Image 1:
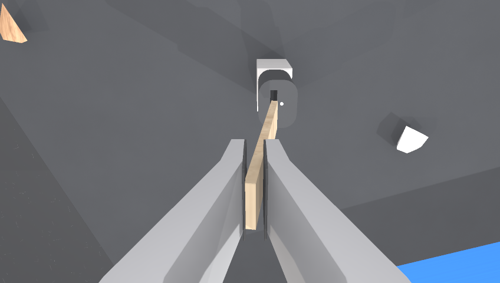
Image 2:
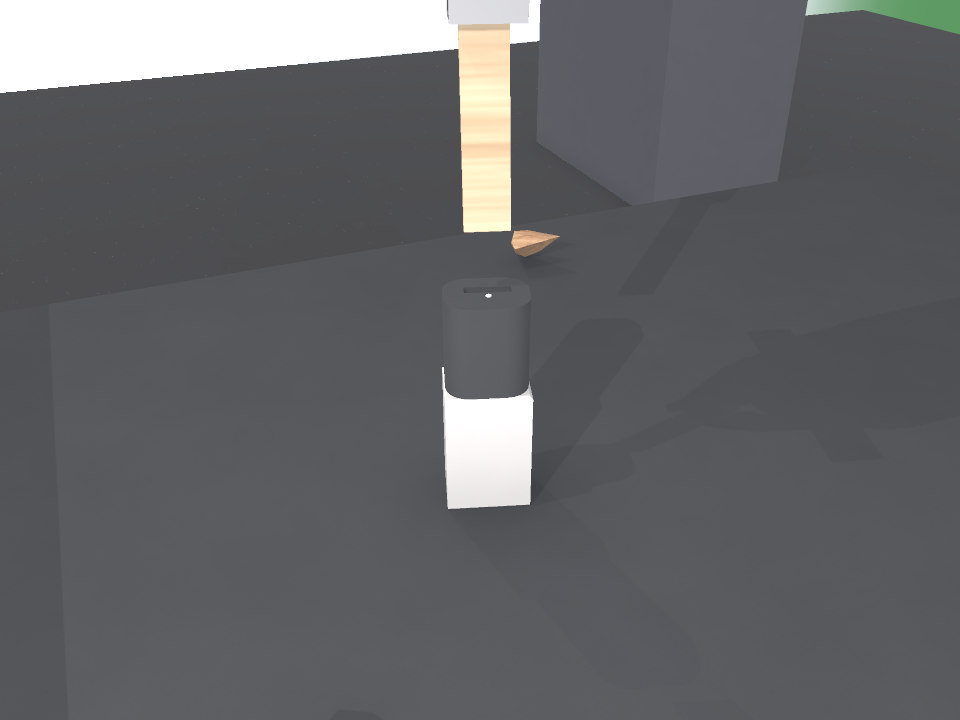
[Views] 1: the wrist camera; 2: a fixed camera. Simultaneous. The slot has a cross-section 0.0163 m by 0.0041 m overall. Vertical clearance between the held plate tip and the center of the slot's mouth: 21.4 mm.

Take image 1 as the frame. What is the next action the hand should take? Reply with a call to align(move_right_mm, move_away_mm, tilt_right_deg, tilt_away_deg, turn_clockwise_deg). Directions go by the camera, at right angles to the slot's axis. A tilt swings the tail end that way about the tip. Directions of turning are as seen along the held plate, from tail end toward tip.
align(0.8, 0.1, 8, 1, 0)
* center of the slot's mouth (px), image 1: (273, 103)
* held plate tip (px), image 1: (274, 114)
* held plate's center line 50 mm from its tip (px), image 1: (263, 154)
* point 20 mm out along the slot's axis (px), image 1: (275, 113)
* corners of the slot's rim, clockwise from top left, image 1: (270, 90), (277, 90), (276, 116), (269, 116)
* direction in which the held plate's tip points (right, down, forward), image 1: [0.14, -0.39, 0.91]
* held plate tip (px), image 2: (487, 230)
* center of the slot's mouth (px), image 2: (487, 289)
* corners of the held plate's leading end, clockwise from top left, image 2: (463, 230), (510, 228), (511, 231), (463, 232)
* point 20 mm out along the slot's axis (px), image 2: (487, 235)
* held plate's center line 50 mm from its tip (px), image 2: (484, 73)
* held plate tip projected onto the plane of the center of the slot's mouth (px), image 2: (487, 288)
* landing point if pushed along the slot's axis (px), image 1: (272, 103)
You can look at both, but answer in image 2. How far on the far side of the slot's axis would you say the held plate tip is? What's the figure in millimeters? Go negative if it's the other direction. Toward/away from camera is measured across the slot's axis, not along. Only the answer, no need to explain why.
0.8
